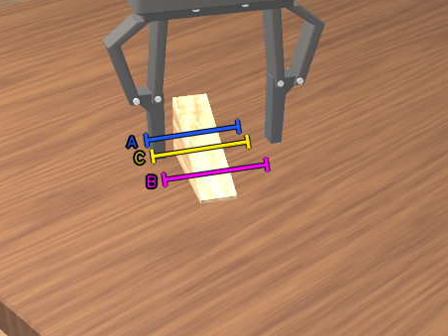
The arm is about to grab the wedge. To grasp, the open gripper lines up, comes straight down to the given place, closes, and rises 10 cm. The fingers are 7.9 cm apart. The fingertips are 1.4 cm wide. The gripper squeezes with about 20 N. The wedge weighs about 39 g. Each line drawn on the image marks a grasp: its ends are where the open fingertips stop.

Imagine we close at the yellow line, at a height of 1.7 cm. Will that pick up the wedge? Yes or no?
Yes
